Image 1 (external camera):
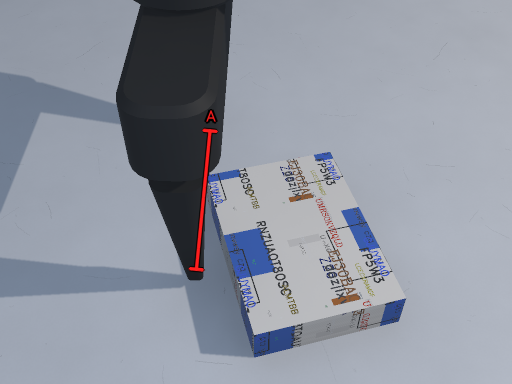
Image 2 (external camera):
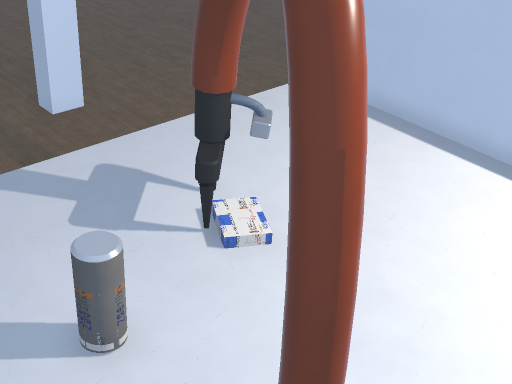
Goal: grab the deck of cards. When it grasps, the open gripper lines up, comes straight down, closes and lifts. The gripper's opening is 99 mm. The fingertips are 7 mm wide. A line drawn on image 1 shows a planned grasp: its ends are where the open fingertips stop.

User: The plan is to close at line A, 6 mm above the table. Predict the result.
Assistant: It slips out as the fingers close.

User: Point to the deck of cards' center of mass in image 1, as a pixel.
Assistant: [296, 243]
